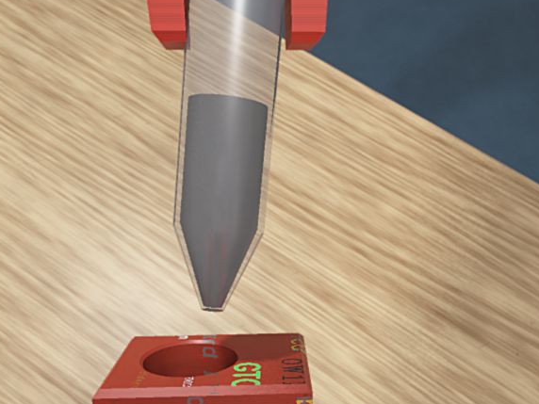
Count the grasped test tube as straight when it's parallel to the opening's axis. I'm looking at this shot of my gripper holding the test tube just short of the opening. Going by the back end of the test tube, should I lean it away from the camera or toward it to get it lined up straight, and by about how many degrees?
Toward the camera, 8°
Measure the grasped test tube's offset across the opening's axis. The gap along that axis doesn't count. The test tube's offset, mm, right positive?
5.3 mm
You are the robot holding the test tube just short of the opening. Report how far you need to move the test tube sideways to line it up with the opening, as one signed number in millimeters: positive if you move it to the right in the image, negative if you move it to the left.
-5.3 mm
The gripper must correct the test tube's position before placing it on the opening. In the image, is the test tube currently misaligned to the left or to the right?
To the right
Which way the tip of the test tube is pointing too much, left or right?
It points too much to the left.
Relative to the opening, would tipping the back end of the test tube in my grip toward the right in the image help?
No
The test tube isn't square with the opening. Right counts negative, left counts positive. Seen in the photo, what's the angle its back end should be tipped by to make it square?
8°
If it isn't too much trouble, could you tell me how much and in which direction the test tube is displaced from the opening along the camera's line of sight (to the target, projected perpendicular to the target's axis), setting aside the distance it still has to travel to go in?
4.2 mm toward the camera
